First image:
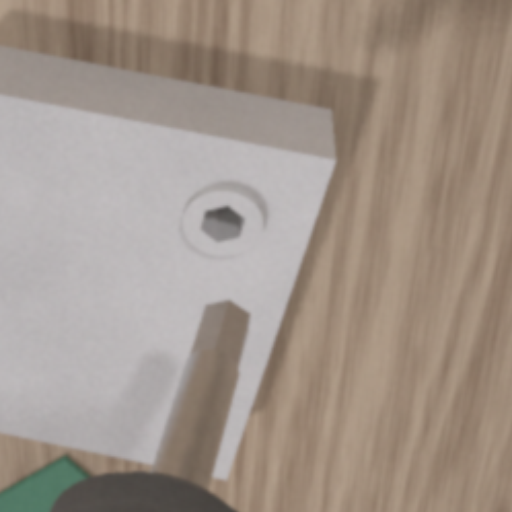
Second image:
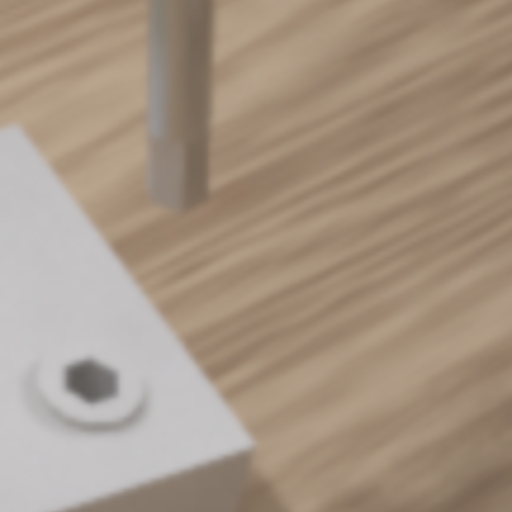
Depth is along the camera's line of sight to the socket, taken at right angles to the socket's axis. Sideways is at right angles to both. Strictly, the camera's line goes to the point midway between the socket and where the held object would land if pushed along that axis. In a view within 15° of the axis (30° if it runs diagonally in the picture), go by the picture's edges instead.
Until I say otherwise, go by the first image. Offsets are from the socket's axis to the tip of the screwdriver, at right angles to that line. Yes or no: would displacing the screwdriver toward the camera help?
No
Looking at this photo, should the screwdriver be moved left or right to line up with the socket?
It should be moved left.
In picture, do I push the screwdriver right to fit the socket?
No
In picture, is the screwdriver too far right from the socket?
Yes
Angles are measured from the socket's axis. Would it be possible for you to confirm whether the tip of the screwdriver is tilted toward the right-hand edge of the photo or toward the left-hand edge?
It is tilted toward the right-hand edge.
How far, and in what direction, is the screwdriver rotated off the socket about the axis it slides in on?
8 degrees counterclockwise
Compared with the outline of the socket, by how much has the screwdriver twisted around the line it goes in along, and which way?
Anticlockwise, 8°.
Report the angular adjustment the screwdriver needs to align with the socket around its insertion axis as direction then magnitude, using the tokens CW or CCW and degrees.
CW 8
